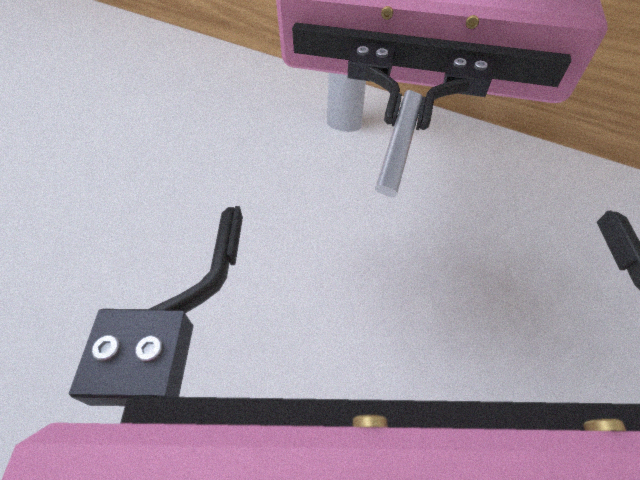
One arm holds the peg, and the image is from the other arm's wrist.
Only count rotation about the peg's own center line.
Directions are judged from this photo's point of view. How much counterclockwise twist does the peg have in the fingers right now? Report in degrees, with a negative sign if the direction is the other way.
-14
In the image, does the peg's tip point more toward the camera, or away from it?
Toward
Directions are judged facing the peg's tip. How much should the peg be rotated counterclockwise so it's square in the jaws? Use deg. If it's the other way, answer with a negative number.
14
